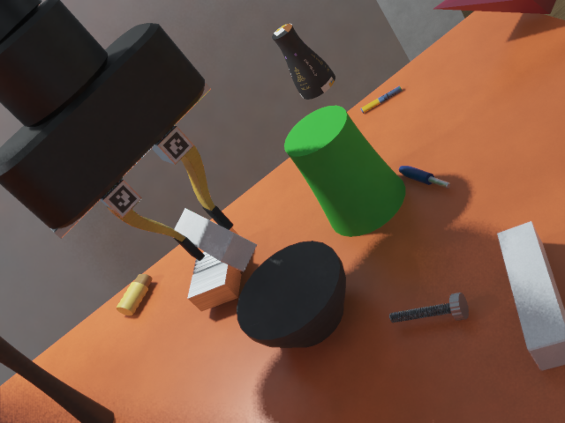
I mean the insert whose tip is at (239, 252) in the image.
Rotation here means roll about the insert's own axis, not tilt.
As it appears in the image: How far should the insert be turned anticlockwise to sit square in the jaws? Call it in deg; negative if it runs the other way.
-18.3
